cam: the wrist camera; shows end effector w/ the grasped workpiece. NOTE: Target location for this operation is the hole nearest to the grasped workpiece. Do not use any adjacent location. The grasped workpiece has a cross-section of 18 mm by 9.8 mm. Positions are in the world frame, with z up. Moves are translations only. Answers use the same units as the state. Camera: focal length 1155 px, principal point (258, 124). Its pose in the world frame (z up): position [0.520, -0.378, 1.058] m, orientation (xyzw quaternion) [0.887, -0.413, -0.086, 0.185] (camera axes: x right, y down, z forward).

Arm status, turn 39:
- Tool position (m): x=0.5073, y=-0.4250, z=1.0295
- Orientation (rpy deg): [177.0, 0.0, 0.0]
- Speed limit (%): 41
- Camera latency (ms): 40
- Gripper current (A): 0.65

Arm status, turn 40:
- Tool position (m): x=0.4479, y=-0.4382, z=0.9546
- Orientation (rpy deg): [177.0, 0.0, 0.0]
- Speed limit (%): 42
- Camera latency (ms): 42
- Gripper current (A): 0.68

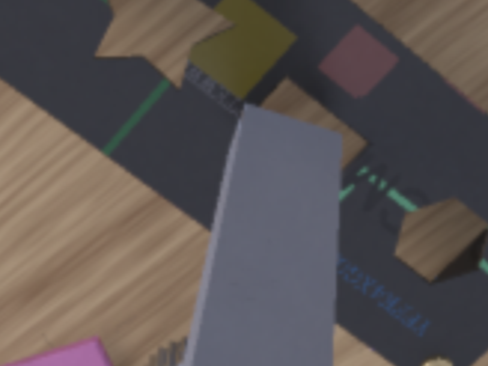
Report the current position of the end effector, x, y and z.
x=0.4479, y=-0.4382, z=0.9546
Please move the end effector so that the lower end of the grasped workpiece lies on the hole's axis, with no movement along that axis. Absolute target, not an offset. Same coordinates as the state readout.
x=0.4483, y=-0.4432, z=0.9546
